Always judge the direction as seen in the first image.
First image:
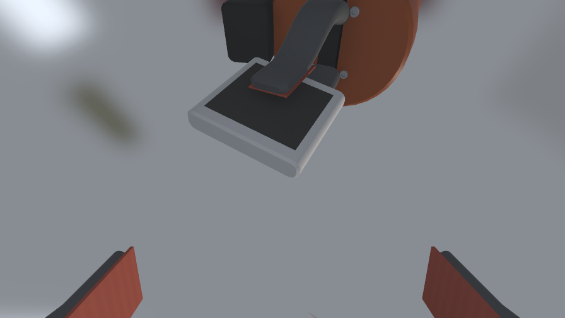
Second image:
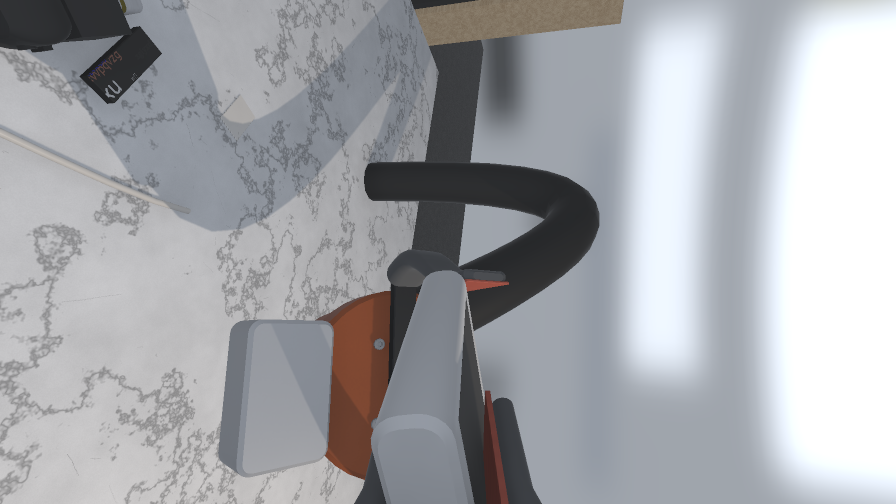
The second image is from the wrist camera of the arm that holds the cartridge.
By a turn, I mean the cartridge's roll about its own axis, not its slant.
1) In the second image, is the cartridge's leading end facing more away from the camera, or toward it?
away
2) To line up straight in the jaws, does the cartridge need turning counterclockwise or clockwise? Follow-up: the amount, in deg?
counterclockwise, 10°
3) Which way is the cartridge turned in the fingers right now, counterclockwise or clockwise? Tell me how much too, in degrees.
clockwise, 10°
